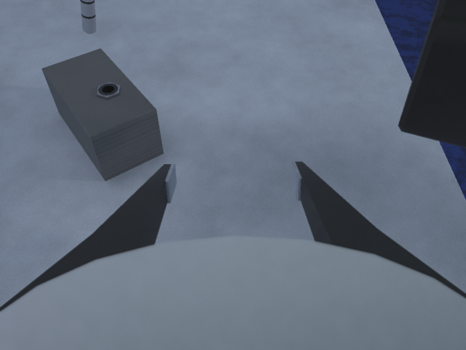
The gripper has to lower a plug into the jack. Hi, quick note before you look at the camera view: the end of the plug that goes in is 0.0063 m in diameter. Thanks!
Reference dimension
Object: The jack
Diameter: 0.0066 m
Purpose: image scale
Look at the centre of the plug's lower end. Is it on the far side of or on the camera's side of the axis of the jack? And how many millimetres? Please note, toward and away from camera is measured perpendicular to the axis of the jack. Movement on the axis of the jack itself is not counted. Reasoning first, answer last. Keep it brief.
Bottom at (89, 31), jack at (108, 89)
Gap along the axis ≈ 33.4 mm
Pushed straight in, it lands at (104, 86)
Its miss has a component of 3.2 px away from the camera
Scale that way ≈ 1.11 px/mm
Offset = 3.2 / 1.11 = 2.9 mm
Answer: 2.9 mm to the far side

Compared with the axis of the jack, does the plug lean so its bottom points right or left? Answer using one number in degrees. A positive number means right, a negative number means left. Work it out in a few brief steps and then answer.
Bottom at (89, 31)
10 mm back along its center line: (88, 12)
If it were straight, that would be at (84, 11)
The difference has a component of 3.5 px right
At about 2.19 px/mm, that's 3.5 / 2.19 = 1.6 mm
Its rear end leans asin(1.6 / 10) = 9° that way, so its bottom points left
Answer: -9

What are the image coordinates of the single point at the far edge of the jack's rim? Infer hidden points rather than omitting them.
(107, 85)

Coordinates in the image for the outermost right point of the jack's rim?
(114, 88)

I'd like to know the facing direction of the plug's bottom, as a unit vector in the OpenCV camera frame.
[-0.20, 0.60, 0.78]

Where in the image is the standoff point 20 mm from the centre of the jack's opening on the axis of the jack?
(99, 57)

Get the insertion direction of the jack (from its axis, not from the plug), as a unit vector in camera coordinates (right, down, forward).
[-0.01, 0.66, 0.76]

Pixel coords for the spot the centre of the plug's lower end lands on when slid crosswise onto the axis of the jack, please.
(93, 33)

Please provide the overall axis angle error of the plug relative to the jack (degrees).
12

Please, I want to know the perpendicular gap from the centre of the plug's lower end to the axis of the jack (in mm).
3.3
